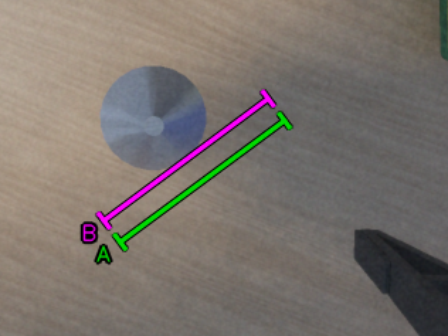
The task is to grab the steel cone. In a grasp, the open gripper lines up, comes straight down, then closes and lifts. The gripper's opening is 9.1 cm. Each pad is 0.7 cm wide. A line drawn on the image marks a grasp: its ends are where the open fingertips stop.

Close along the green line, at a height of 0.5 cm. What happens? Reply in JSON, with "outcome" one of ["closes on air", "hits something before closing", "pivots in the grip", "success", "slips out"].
{"outcome": "closes on air"}
